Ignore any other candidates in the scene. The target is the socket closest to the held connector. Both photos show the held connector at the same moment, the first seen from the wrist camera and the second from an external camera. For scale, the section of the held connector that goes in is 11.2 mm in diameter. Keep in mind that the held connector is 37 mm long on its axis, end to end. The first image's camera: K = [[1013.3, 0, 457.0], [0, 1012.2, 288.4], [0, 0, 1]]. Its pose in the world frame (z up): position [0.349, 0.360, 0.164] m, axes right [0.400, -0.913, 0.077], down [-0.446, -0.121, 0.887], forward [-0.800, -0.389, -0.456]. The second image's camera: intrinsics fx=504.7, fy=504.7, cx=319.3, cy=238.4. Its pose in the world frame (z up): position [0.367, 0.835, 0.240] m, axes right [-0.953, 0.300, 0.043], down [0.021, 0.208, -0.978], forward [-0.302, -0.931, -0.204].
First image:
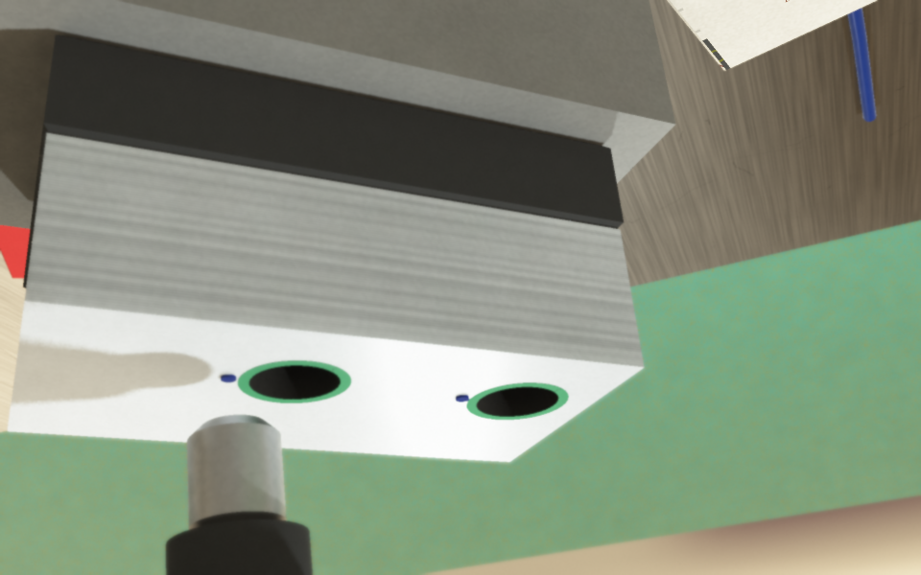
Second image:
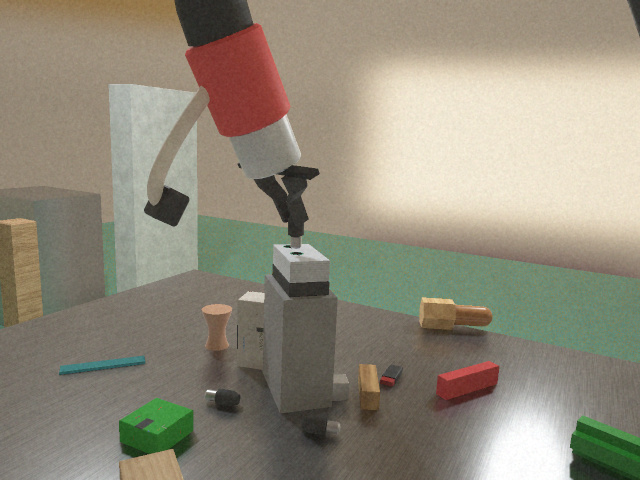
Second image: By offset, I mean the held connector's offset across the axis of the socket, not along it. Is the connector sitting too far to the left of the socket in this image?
Yes

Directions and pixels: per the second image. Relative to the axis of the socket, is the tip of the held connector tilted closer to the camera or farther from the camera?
closer

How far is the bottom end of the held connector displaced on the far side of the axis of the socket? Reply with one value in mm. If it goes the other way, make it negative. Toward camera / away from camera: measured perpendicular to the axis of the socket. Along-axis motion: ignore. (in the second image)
-9

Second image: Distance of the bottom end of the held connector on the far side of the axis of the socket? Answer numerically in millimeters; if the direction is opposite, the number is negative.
-9

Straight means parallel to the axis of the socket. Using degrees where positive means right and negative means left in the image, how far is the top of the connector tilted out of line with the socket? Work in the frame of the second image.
-2°
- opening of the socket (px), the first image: (295, 382)
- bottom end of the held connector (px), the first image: (233, 426)
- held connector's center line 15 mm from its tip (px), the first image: (239, 547)
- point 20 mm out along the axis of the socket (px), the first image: (295, 532)
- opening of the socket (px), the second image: (296, 253)
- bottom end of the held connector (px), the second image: (295, 248)
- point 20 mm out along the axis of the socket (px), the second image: (297, 235)
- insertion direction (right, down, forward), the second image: [-0.04, 0.98, 0.20]
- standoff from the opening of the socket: 8 mm
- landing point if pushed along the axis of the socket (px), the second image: (295, 255)
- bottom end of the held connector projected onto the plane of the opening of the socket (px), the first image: (235, 366)
